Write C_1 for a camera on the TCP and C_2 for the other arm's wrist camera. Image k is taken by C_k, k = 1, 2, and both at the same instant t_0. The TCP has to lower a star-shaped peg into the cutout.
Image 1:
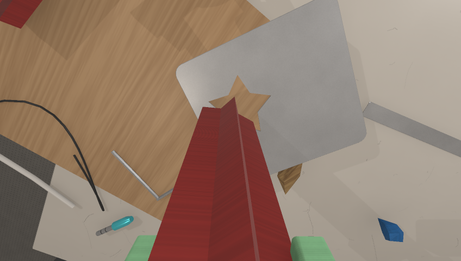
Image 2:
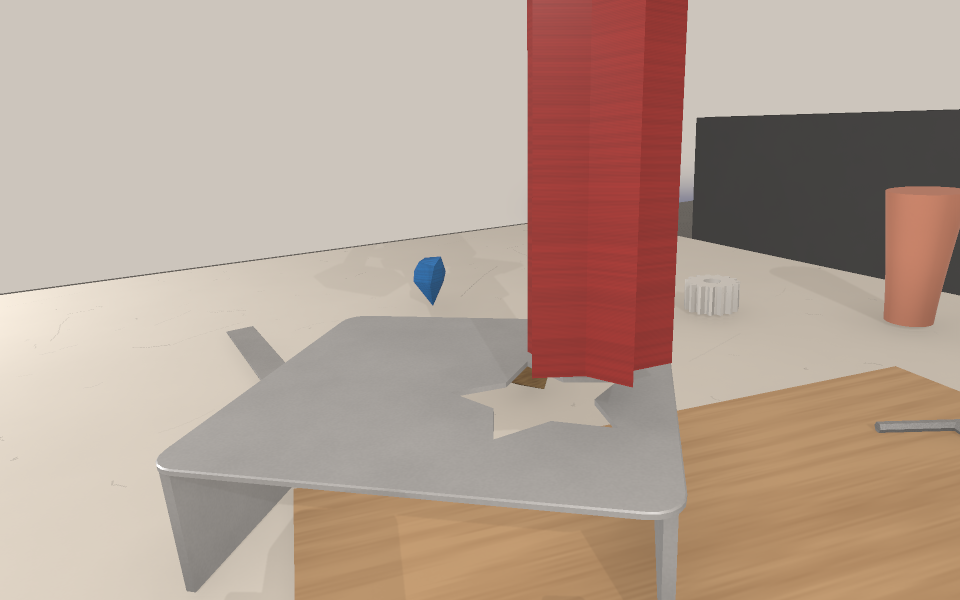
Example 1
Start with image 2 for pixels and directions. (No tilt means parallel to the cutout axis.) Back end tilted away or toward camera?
away
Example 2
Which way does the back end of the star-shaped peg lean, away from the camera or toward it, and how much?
Away from the camera, 6 degrees.
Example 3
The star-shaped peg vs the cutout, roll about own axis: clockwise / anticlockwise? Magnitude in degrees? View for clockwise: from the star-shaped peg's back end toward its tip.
24° clockwise
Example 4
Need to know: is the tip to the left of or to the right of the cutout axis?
right
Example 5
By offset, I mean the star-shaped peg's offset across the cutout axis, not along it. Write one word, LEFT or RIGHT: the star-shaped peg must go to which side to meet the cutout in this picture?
LEFT
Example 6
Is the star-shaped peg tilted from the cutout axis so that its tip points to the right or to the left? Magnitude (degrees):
2° left
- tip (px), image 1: [225, 122]
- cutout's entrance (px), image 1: [240, 108]
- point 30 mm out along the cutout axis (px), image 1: [241, 118]
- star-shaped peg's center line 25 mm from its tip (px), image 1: [225, 135]
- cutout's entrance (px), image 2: [541, 396]
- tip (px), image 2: [592, 363]
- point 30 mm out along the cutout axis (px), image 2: [538, 299]
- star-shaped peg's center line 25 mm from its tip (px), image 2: [594, 278]
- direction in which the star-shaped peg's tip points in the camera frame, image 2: [0.01, 0.98, 0.19]
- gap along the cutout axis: 9.7 mm
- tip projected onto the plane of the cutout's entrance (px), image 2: [593, 394]
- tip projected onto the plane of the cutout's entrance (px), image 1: [226, 118]
